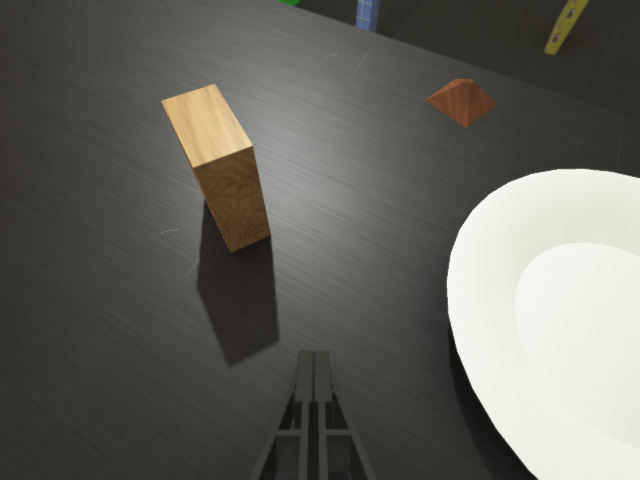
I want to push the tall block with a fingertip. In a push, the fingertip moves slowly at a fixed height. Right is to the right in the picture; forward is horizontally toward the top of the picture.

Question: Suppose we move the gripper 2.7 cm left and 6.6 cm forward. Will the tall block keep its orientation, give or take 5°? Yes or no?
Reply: No

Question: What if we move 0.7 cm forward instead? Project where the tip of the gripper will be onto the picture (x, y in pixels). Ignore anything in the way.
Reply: [313, 346]

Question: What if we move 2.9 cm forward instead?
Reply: [314, 295]

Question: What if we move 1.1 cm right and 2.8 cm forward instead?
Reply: [339, 298]
